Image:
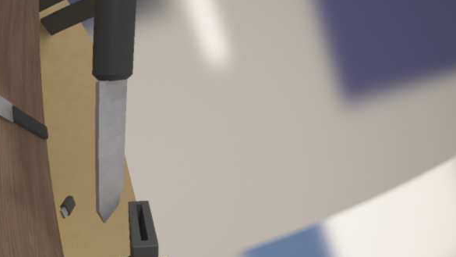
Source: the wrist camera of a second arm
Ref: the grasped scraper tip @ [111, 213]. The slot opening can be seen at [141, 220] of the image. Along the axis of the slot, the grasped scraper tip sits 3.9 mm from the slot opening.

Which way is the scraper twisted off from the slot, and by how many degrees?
Clockwise, 21°

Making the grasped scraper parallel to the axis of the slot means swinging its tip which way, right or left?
Right

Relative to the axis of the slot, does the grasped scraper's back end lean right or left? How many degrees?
4° right

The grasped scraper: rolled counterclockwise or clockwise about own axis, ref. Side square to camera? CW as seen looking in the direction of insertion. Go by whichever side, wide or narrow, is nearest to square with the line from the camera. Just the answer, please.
Clockwise
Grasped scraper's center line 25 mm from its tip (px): [111, 154]
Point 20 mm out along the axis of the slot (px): [140, 176]
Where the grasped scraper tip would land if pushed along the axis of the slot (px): [111, 221]
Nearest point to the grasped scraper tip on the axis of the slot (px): [141, 212]
